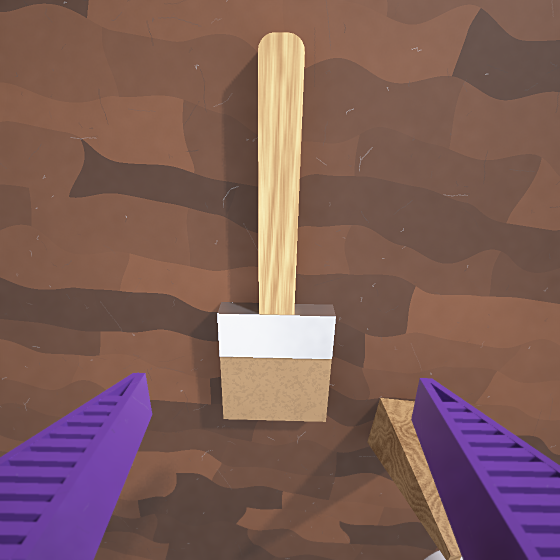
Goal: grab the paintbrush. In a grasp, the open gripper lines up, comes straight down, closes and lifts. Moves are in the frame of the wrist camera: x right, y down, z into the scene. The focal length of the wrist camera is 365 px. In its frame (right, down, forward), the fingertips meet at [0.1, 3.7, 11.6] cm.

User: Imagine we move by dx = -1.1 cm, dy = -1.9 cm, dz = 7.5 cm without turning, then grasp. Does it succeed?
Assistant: Yes.

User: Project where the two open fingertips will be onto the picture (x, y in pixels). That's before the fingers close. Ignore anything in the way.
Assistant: [179, 312] and [341, 315]

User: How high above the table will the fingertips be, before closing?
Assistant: 0.7 cm

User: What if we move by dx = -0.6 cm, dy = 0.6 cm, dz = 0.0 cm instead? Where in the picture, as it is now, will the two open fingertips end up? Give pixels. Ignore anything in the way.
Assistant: [129, 413] and [395, 418]
